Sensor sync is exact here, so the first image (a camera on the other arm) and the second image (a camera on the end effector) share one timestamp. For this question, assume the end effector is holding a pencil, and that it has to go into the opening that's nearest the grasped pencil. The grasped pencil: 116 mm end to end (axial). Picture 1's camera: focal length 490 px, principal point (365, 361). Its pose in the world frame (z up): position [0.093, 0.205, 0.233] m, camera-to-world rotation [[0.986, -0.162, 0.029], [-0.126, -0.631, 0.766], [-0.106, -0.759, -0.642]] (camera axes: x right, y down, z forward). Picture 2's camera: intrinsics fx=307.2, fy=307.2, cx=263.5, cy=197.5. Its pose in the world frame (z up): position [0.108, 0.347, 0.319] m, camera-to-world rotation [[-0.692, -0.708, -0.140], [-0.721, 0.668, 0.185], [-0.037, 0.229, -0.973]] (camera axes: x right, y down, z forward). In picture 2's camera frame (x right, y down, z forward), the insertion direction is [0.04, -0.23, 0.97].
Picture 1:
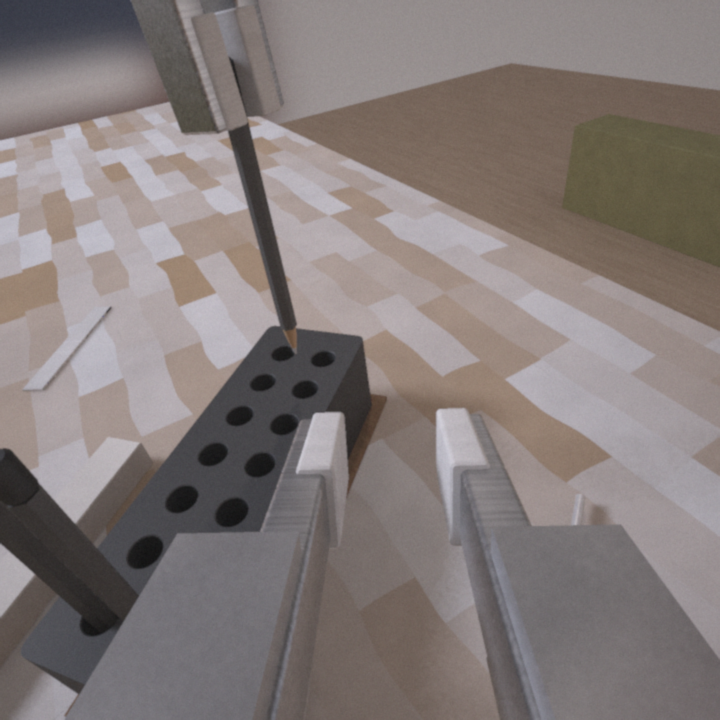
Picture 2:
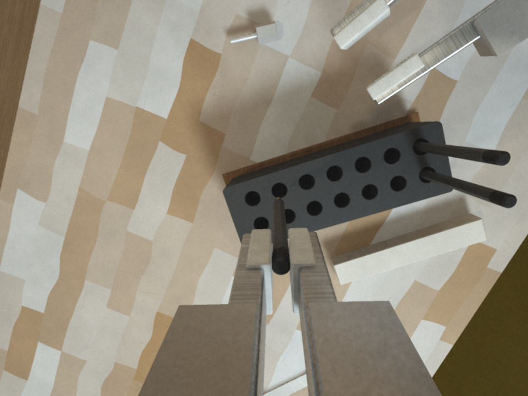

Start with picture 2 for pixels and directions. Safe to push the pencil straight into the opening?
Yes. It's lined up and straight, so slide it straight in.
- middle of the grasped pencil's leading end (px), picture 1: (295, 353)
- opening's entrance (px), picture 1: (305, 388)
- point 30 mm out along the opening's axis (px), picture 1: (292, 339)
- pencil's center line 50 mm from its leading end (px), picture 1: (270, 254)
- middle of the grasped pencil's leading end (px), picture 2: (278, 197)
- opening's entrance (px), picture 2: (279, 190)
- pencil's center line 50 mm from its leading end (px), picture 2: (279, 217)
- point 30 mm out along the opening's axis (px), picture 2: (279, 199)
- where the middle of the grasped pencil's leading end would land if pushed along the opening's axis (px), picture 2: (278, 191)
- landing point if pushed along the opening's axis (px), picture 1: (304, 387)
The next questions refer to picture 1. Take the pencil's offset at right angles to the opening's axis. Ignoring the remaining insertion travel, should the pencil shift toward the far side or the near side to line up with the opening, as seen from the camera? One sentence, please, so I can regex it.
It should shift toward the near side.
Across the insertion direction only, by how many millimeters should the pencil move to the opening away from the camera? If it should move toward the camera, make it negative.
-1 mm
